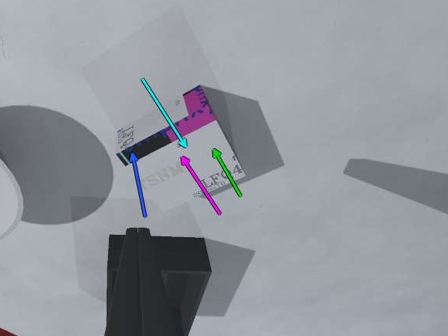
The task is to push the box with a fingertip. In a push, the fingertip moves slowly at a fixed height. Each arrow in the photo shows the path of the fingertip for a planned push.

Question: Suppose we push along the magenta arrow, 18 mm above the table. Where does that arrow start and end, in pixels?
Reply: From [219, 213] to [182, 157]

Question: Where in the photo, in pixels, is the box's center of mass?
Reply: [180, 153]

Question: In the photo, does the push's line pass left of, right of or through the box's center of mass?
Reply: Through it

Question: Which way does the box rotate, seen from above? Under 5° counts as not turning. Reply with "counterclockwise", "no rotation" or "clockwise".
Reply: no rotation
